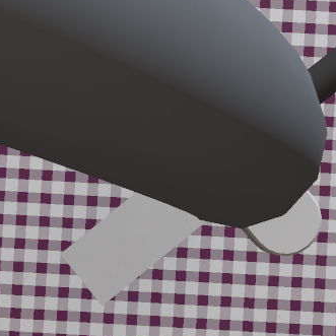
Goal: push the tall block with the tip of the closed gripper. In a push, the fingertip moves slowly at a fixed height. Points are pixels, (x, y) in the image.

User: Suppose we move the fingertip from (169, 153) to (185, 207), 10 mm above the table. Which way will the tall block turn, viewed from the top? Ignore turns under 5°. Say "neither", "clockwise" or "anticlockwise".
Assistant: clockwise
